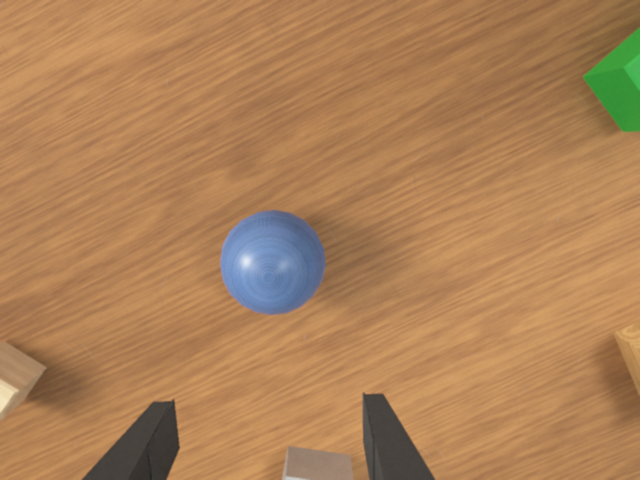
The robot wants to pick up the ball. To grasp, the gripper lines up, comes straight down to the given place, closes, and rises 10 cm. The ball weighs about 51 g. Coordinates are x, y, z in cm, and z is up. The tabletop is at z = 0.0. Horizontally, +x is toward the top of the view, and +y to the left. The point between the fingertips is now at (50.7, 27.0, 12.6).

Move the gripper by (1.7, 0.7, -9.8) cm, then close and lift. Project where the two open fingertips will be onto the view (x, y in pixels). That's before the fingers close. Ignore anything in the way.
(215, 279) and (329, 276)

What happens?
It's held firmly, and lifts cleanly.

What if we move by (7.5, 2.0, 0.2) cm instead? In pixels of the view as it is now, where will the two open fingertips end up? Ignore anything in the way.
(86, 194) and (299, 187)

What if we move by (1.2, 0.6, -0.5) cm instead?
(159, 382) and (342, 376)

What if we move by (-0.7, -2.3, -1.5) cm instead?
(255, 414) and (421, 408)

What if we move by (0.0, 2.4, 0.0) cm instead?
(101, 424) and (287, 417)
